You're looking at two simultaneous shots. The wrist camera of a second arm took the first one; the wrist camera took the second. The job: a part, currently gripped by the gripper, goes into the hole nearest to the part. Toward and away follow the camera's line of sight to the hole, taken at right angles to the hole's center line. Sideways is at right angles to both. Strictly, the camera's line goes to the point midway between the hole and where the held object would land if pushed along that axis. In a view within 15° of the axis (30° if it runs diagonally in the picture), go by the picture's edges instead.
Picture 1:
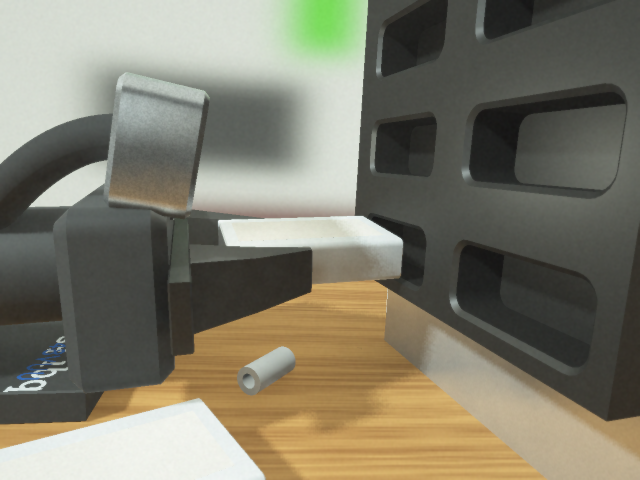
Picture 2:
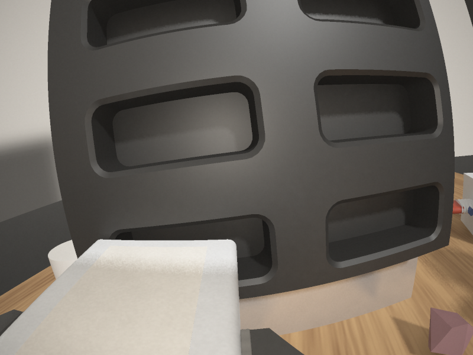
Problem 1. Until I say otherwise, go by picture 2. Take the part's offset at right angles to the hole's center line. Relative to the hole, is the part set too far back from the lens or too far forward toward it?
Too far back from the lens, 4.2 mm.
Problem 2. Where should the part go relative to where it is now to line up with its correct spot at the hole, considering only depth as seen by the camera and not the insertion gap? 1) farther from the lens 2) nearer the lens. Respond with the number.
2
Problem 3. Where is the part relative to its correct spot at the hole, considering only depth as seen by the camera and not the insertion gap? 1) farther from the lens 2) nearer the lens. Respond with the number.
1
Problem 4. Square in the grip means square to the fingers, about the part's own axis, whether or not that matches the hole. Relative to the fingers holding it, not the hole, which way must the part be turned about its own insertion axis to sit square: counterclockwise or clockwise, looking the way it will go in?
Counterclockwise
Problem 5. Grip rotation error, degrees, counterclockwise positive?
-2°
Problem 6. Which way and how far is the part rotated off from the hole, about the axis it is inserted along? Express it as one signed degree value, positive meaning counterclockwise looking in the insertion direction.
-5°
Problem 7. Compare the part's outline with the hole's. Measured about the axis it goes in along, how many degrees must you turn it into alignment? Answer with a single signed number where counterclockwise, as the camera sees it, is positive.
+5 degrees
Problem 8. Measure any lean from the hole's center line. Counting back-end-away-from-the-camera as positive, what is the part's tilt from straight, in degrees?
3 degrees
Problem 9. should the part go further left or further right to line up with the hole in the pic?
further right
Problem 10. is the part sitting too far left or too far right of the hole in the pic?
too far left
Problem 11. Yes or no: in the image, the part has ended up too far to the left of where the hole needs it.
Yes
